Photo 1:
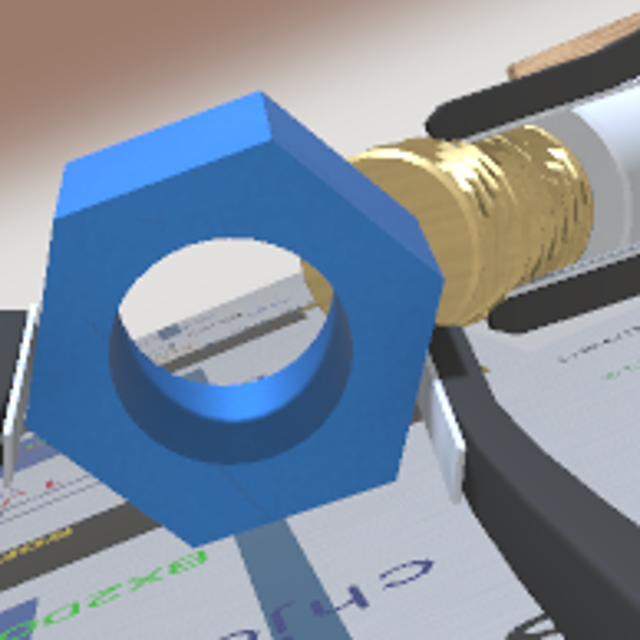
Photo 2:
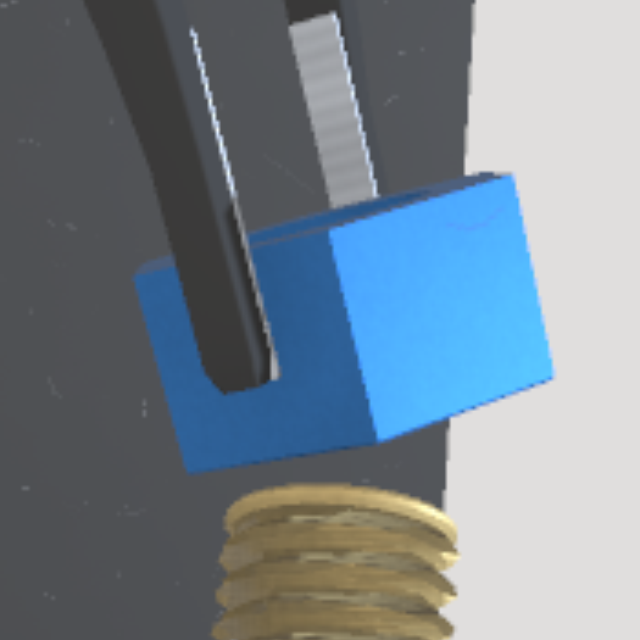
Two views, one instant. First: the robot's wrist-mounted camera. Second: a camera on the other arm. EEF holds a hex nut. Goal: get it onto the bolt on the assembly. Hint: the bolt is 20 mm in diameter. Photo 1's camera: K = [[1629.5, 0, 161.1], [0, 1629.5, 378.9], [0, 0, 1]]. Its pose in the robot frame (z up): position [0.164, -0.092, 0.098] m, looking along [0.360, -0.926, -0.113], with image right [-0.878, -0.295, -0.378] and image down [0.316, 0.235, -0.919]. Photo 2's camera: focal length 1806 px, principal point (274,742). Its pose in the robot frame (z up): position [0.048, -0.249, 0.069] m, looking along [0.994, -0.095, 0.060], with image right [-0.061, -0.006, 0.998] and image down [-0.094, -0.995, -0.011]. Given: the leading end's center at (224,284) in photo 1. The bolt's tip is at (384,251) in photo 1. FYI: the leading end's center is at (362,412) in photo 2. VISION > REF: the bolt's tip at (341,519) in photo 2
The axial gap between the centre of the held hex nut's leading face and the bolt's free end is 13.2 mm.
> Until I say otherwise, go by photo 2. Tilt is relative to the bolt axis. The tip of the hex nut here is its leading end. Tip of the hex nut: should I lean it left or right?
Left.
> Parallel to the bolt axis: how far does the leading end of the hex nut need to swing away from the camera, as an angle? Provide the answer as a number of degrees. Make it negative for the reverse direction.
-30
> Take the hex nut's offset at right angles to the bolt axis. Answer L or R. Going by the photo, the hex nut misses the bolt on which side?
R
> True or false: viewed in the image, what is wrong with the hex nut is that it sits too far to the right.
True
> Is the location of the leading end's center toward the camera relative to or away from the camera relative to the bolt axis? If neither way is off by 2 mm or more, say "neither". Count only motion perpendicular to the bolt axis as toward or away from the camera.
Away
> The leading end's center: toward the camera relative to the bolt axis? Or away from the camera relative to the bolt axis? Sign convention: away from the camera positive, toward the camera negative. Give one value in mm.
10
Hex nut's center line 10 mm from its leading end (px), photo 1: (227,324)
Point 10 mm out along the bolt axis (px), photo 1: (335,267)
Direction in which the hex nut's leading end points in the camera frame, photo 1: [0.00, -0.39, 0.92]
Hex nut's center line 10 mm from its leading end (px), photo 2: (336,301)
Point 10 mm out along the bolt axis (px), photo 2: (351,405)
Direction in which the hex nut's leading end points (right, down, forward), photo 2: [0.25, 0.92, 0.31]
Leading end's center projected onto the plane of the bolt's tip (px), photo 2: (351,554)
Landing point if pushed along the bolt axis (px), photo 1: (293,262)
